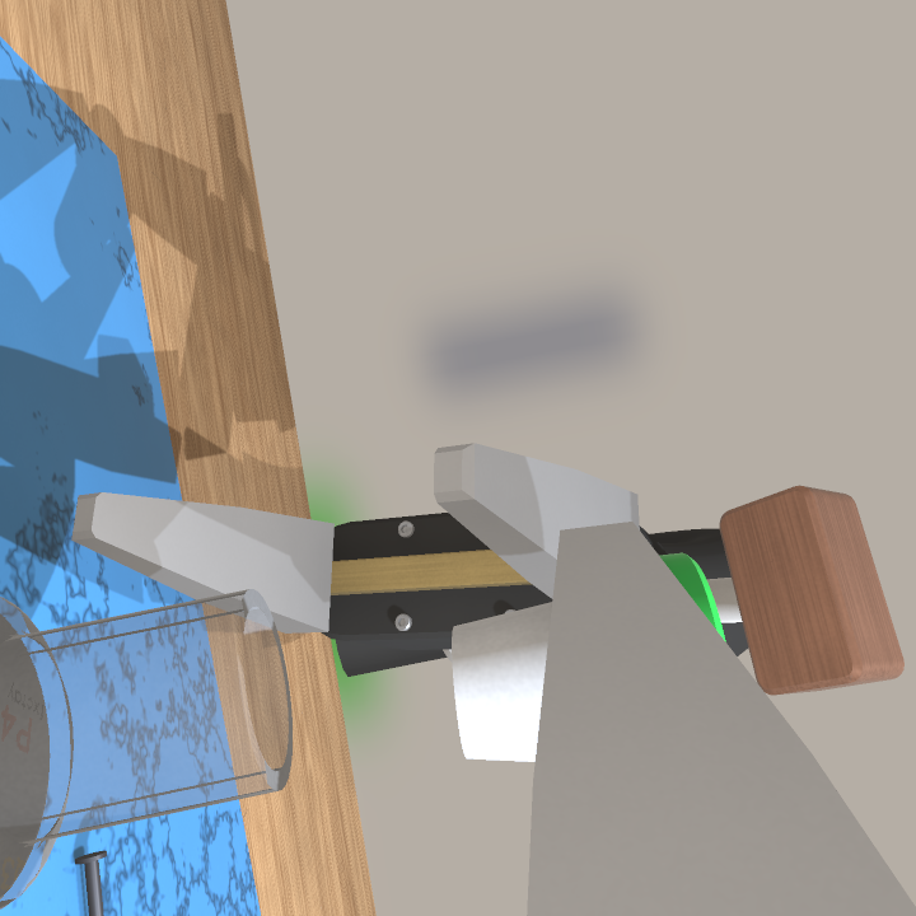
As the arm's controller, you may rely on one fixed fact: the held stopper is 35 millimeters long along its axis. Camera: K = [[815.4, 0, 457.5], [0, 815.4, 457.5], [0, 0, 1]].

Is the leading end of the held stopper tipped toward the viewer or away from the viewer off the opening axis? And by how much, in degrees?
4 degrees away
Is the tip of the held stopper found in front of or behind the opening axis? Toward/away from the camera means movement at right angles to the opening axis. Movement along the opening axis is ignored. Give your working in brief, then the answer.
Leading end at (460, 691), opening at (267, 686)
Gap along the axis ≈ 28.0 mm
Pushed straight in, it lands at (270, 730)
Its miss has a component of 3.0 px toward the viewer
Scale that way ≈ 1.69 px/mm
Offset = 3.0 / 1.69 = 1.8 mm
Answer: In front
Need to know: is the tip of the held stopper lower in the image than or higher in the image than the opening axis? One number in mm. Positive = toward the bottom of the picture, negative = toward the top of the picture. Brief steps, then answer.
Leading end at (460, 691), opening at (267, 686)
Gap along the axis ≈ 28.0 mm
Pushed straight in, it lands at (270, 730)
Its miss has a component of 43.9 px toward the bottom of the picture
Scale that way ≈ 7.07 px/mm
Offset = 43.9 / 7.07 = 6.2 mm
Answer: 6.2
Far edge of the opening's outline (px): (285, 684)
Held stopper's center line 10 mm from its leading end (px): (529, 684)
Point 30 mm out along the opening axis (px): (465, 645)
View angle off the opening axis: 76 degrees
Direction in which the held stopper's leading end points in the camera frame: [-0.99, 0.12, 0.07]
